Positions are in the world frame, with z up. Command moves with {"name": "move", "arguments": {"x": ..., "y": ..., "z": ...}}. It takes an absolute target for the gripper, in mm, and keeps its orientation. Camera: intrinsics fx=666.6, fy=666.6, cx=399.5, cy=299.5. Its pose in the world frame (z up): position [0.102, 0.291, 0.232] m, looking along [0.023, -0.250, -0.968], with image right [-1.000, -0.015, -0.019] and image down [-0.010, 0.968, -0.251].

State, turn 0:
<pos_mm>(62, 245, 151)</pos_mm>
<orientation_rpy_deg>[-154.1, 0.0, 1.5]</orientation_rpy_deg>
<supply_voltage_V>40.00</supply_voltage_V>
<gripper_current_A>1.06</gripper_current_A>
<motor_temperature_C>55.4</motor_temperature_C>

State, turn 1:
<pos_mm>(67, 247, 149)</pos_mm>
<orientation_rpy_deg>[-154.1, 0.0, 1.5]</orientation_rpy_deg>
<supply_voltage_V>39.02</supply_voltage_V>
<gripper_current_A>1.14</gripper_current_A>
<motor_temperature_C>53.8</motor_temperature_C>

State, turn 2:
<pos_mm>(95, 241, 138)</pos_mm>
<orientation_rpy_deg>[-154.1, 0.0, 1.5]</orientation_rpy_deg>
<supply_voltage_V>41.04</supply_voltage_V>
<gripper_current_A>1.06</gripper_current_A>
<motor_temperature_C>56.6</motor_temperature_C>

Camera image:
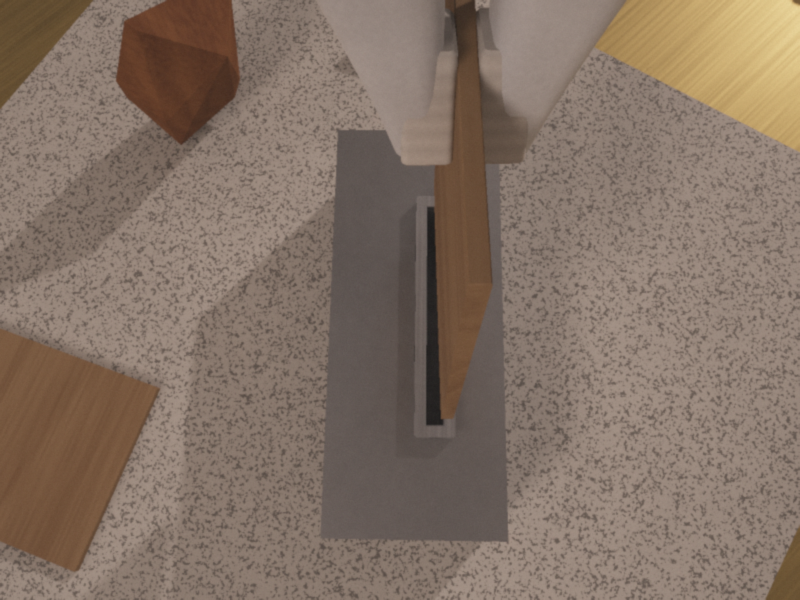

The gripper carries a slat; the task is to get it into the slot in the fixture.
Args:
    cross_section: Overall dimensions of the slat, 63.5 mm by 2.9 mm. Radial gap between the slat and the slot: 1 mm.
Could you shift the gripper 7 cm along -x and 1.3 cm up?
{"name": "move", "arguments": {"x": 25, "y": 241, "z": 151}}

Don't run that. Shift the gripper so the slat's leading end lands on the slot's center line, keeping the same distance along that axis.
{"name": "move", "arguments": {"x": 96, "y": 240, "z": 138}}

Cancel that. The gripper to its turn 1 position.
{"name": "move", "arguments": {"x": 67, "y": 247, "z": 149}}
